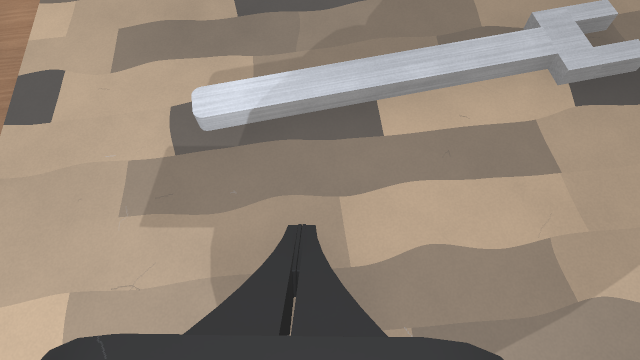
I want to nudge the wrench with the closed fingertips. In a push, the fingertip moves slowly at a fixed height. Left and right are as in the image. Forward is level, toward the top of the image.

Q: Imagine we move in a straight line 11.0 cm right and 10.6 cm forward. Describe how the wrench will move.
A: It slides, and turns counterclockwise by about 15° (seen from above).
